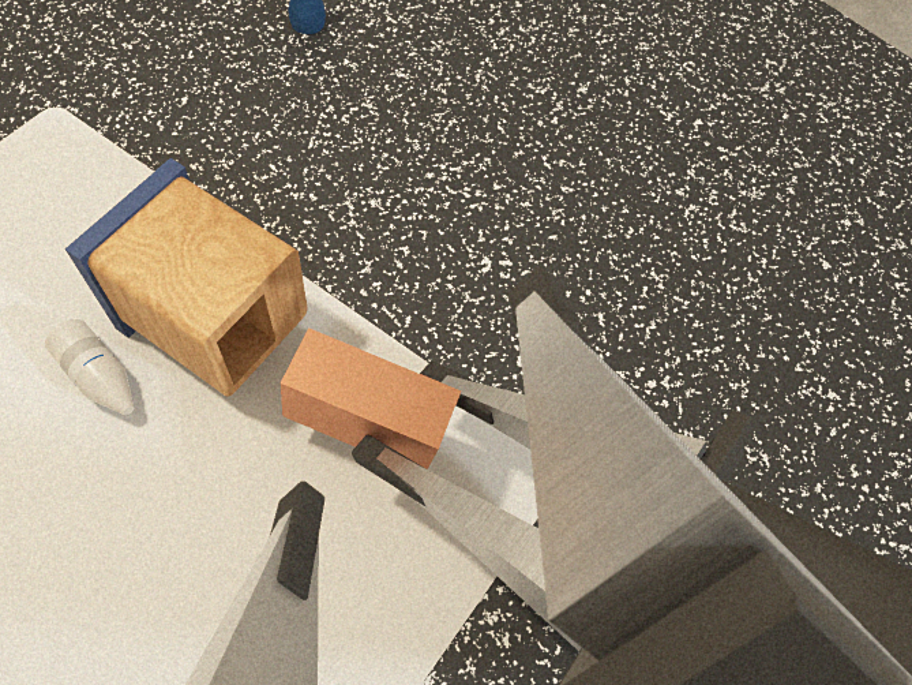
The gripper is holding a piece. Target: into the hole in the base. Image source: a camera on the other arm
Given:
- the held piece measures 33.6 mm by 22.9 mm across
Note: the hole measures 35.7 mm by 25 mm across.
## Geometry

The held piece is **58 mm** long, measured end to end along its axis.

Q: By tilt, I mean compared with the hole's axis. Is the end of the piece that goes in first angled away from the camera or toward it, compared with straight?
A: toward
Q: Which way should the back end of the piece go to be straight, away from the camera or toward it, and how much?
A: Toward the camera, 10.6 degrees.
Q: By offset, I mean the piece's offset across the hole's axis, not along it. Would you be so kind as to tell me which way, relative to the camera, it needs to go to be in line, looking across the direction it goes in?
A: Away from the camera
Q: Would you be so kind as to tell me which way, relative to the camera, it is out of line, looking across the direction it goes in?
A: Toward the camera
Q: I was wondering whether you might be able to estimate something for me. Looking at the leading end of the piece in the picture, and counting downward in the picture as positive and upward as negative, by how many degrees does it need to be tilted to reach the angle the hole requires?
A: -12.1°
